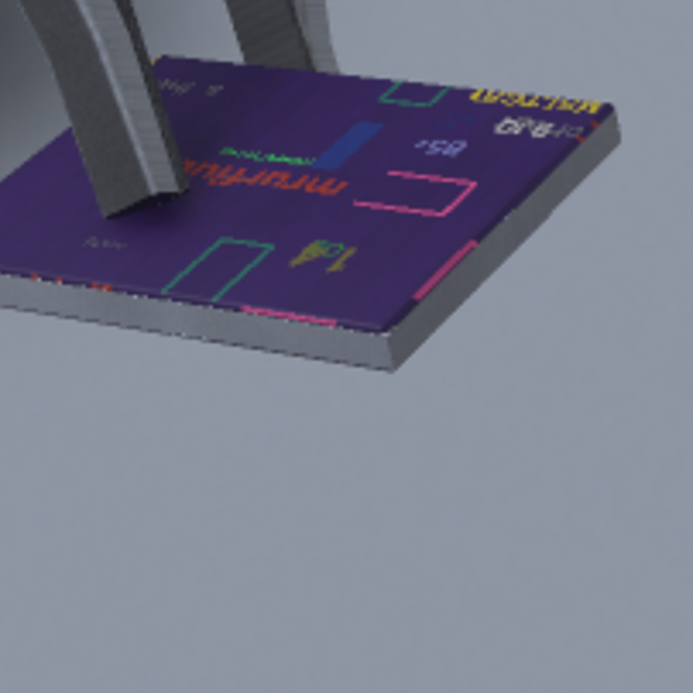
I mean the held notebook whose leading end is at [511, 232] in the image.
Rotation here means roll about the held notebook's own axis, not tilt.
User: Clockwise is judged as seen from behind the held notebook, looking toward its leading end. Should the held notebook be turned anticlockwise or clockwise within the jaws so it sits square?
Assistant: anticlockwise
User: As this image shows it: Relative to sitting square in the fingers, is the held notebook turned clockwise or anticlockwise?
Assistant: anticlockwise
